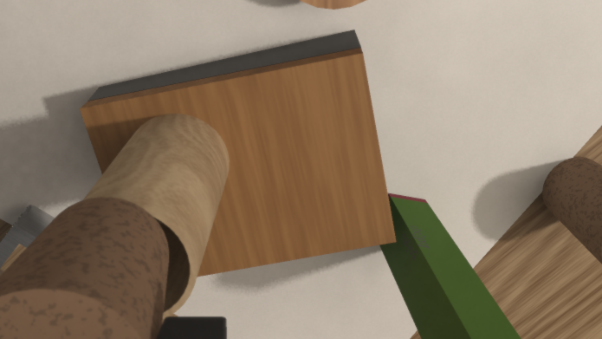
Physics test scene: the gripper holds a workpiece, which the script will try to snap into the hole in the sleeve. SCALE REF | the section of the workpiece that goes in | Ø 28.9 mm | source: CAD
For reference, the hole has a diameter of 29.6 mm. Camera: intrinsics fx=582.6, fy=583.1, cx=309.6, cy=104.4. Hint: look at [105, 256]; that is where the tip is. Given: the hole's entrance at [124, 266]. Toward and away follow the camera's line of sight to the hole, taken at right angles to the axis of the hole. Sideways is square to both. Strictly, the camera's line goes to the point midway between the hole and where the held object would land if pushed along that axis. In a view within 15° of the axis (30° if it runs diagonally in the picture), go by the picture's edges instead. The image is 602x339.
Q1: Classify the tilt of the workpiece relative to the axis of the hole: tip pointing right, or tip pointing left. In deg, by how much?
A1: Left, 3 degrees
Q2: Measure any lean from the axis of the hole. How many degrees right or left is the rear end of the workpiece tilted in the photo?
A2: 3° right.
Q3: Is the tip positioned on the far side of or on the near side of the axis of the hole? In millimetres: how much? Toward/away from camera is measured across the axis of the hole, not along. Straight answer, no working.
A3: Near side, 4 mm
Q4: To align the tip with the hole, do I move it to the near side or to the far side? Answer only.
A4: Far side
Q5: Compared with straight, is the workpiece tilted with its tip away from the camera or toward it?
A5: It's tilted with its tip away from the camera.
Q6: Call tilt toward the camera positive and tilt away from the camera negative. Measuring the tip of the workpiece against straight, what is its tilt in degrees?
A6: -11°
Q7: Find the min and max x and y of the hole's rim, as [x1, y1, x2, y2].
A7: [58, 208, 189, 320]
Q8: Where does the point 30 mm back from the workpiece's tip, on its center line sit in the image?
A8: [69, 334]
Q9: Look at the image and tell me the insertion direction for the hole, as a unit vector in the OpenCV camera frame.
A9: [0.00, -0.32, 0.95]
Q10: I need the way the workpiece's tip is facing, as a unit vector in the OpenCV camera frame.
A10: [-0.14, -0.18, 0.97]
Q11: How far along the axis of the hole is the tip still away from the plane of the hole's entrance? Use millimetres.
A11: 5 mm
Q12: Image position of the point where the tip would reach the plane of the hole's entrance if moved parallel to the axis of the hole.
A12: [111, 245]
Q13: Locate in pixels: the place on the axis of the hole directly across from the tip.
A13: [118, 278]
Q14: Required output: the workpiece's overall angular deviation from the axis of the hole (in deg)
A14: 12 degrees
